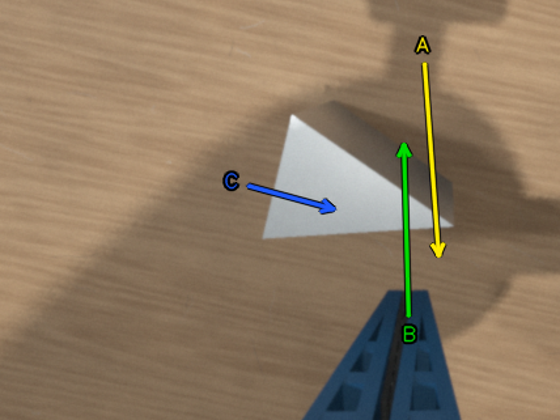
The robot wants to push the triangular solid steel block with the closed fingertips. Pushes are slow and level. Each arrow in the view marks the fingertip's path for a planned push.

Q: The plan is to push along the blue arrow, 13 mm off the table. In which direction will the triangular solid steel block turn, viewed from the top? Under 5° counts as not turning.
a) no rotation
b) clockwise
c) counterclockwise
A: c
